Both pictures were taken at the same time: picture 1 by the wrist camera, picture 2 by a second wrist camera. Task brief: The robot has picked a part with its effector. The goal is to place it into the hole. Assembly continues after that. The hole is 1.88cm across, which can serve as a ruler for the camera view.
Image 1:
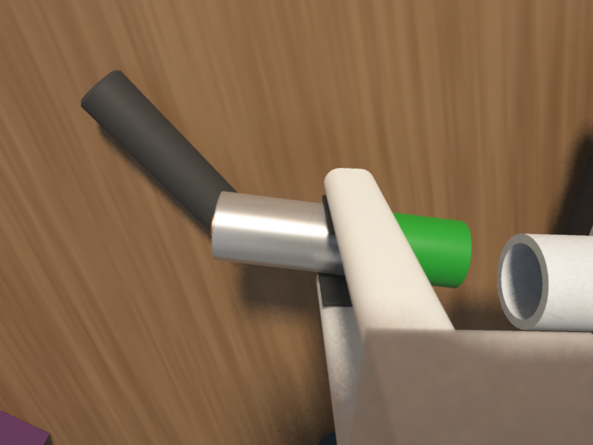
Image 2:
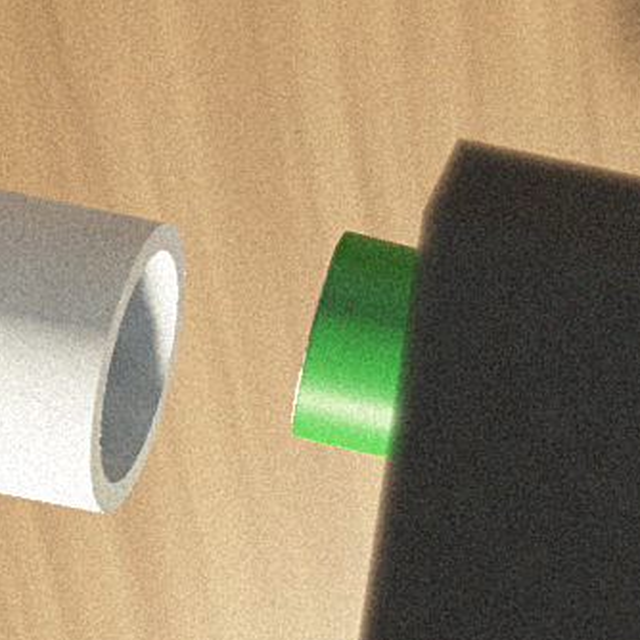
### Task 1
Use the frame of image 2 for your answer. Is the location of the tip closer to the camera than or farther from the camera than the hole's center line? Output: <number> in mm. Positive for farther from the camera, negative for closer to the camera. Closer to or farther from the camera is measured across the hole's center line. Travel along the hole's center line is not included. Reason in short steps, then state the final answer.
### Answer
Image 2: tip at x=316, y=332, hole at x=140, y=367
Image 1: tip at x=458, y=254, hole at x=520, y=281
Let g be the gap along the axis, d the offset away from image 2's camera, and s the offset downward in image 2
s ≈ -5.7 mm
In image 2 it looks 13.5 mm out along the axis: 0.97 g + 0.23 d = 13.5
In image 1 it looks -6.6 mm across the axis (down is positive): -0.87 d - 0.49 s = -6.6
Solving: g = 11.4 mm, d = 10.8 mm
=> 10.8
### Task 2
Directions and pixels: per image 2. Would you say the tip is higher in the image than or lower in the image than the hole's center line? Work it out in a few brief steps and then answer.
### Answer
Tip at x=316, y=332, hole at x=140, y=367
Gap along the axis ≈ 11.3 mm
Pushed straight in, it lands at x=185, y=305
Its miss has a component of 69.2 px up in the image
Scale that way ≈ 12.15 px/mm
Offset = 69.2 / 12.15 = 5.7 mm
=> Higher
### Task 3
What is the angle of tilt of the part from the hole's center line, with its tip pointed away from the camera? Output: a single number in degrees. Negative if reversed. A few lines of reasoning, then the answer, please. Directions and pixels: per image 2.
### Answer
If it were straight, the part would be seen about 81° from end-on
It's seen about 86° from end-on
Its back end leans 86 - 81 = 5° farther from the camera, so its tip points closer to the camera
=> -5
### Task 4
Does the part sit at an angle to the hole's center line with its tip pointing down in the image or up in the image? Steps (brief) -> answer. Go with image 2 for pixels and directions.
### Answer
Tip at x=316, y=332
10 mm back along its center line: x=431, y=359
If it were straight, that would be at x=432, y=355
The difference has a component of 4.4 px down in the image
At about 11.56 px/mm, that's 4.4 / 11.56 = 0.4 mm
Its back end leans asin(0.4 / 10) = 2° that way, so its tip points up in the image
=> Up
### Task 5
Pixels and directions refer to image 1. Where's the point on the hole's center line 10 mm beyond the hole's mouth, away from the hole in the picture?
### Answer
x=480, y=280
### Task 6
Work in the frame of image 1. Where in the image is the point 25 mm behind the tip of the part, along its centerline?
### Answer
x=366, y=243
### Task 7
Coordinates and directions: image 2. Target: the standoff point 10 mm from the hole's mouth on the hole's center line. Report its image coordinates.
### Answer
x=265, y=392
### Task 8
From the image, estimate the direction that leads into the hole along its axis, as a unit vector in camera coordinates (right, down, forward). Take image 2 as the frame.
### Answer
[-0.98, -0.20, -0.08]
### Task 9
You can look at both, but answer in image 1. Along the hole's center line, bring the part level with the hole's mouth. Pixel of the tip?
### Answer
x=499, y=255
